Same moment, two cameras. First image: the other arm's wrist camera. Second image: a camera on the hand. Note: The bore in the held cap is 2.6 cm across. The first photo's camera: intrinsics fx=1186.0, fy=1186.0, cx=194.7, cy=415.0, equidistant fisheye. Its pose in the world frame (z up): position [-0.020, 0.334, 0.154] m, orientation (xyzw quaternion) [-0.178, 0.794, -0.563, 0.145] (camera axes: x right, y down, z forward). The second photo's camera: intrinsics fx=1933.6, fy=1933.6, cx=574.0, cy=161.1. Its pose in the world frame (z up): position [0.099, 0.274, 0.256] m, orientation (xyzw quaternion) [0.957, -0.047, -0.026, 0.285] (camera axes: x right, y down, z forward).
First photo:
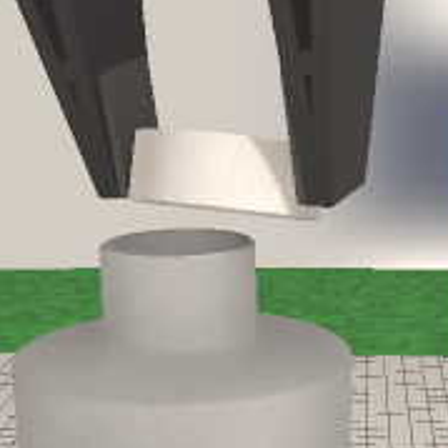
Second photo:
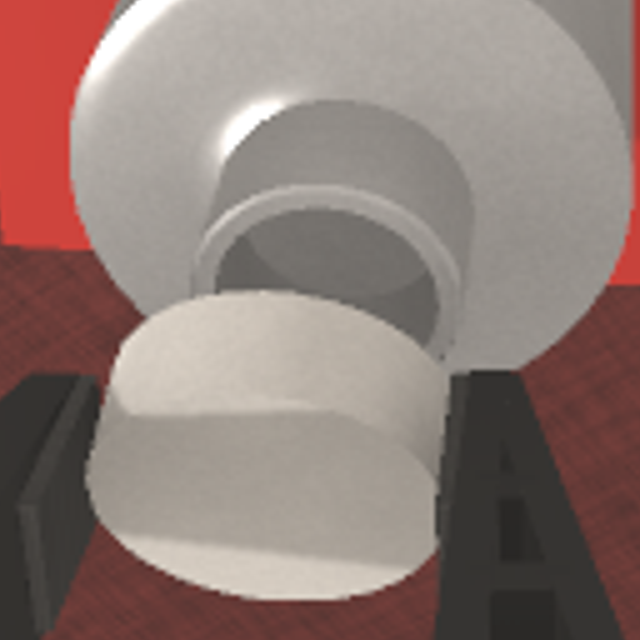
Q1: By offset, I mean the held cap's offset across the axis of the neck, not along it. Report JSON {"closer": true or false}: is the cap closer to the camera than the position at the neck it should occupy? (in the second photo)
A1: {"closer": false}

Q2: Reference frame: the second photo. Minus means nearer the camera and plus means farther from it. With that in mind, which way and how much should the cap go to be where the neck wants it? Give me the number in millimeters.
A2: -9 mm

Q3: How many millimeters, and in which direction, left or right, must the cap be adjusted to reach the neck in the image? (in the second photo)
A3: 2 mm, right

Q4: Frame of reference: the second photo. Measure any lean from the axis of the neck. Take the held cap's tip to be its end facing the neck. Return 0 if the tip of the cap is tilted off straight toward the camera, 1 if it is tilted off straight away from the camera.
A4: 0

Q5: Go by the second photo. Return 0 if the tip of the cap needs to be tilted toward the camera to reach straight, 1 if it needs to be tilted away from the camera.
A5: 1

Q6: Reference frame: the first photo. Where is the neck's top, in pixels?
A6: (177, 241)

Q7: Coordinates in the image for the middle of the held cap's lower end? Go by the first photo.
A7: (224, 210)

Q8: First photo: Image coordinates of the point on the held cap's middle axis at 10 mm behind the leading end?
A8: (231, 148)

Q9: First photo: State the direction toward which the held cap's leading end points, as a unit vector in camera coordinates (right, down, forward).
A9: [-0.11, 0.98, 0.16]

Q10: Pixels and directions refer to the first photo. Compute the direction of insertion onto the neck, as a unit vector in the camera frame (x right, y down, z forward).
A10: [0.03, 0.95, 0.32]

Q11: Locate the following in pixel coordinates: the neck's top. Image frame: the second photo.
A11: (326, 300)

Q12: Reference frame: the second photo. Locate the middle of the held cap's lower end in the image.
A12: (286, 400)

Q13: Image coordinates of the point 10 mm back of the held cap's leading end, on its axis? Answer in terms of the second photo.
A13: (268, 494)

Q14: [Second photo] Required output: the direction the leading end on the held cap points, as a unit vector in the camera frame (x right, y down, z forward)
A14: [0.05, -0.71, 0.70]

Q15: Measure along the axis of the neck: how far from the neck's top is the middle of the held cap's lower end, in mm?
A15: 4 mm

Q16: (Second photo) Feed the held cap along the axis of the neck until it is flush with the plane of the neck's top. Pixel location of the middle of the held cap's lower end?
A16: (292, 372)

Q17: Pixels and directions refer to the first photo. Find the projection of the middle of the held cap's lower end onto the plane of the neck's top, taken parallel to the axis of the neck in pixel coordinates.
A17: (224, 234)

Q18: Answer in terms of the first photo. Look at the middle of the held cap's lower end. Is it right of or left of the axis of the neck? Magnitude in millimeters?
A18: Right, 7 mm

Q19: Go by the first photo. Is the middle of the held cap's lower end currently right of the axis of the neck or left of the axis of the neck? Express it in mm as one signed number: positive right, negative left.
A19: 7
